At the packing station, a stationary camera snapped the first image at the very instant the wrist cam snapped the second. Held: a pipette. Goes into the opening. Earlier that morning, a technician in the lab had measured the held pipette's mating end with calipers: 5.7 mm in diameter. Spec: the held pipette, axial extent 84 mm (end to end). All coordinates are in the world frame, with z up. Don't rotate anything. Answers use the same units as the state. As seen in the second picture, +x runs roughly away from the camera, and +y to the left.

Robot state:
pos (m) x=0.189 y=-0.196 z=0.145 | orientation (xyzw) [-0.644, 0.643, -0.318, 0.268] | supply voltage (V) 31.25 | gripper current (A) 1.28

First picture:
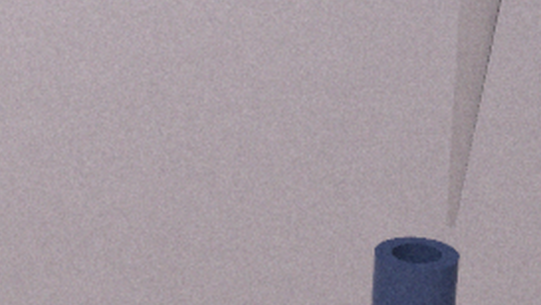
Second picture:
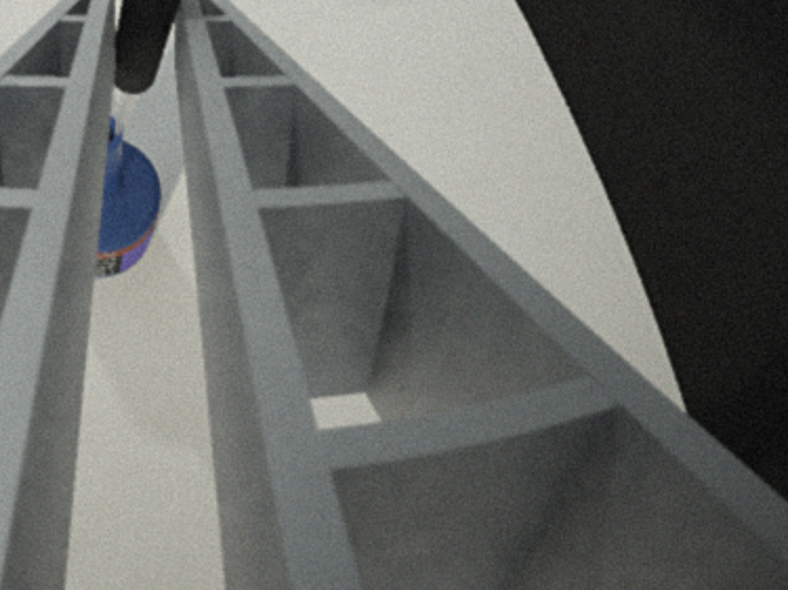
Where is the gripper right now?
x=0.189 y=-0.196 z=0.145

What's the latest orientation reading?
[-0.644, 0.643, -0.318, 0.268]
